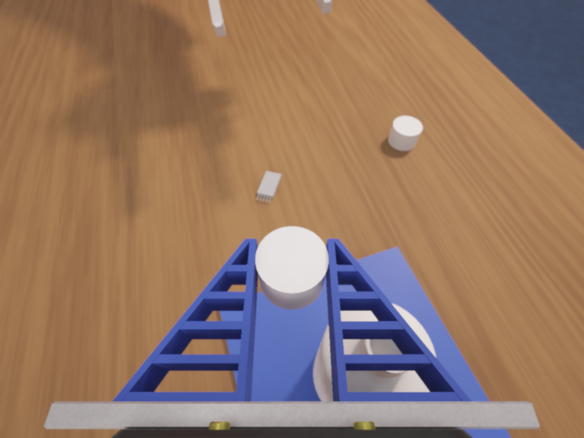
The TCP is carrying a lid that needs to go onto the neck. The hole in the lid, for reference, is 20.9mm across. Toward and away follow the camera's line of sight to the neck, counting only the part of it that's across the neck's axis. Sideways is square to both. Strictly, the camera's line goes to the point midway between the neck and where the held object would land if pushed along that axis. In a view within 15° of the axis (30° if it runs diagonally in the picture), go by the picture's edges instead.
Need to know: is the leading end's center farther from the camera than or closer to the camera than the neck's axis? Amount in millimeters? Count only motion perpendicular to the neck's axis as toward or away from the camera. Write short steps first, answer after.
Leading end at (291, 278), neck at (391, 344)
Gap along the axis ≈ 4.2 mm
Pushed straight on, it lands at (291, 281)
Its miss has a component of 13.0 px farther from the camera
Scale that way ≈ 2.49 px/mm
Offset = 13.0 / 2.49 = 5.2 mm
Final answer: 5.2 mm farther

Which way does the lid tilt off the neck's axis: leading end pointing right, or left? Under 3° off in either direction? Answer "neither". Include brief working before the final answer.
Leading end at (291, 278)
10 mm back along its center line: (291, 267)
If it were straight, that would be at (291, 267)
The difference has a component of 0.0 px left
At about 2.64 px/mm, that's 0.0 / 2.64 = 0.0 mm
Its rear end leans asin(0.0 / 10) = 0° that way
Final answer: neither

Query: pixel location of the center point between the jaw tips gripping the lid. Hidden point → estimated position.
(291, 246)

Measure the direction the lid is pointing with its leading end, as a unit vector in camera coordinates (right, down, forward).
[0.00, 0.54, 0.84]

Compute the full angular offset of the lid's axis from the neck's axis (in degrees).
0
